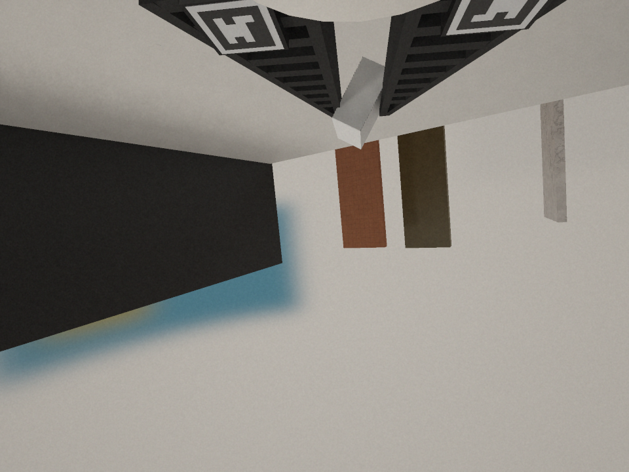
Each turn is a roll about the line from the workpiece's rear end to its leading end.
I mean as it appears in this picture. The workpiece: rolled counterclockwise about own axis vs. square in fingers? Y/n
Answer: No
